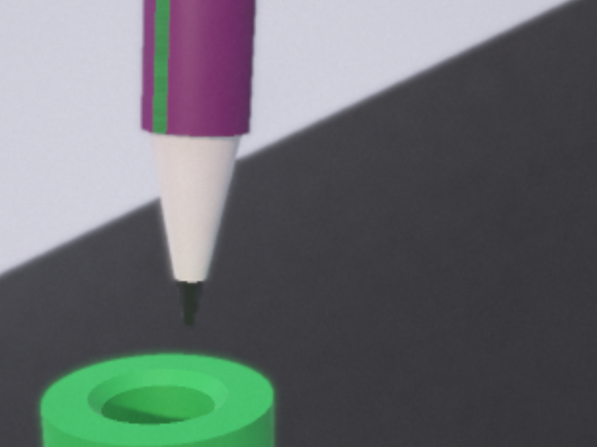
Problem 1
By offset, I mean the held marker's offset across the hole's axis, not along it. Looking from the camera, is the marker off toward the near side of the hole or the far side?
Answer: Far side
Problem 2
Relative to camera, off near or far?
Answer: Far
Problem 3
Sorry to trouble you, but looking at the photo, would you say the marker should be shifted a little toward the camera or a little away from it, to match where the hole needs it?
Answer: toward
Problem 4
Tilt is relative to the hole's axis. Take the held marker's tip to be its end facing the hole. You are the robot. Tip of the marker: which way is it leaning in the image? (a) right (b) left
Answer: b
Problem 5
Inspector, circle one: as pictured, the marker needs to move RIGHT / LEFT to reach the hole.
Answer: Left
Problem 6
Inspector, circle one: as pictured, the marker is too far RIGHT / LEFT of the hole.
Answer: Right
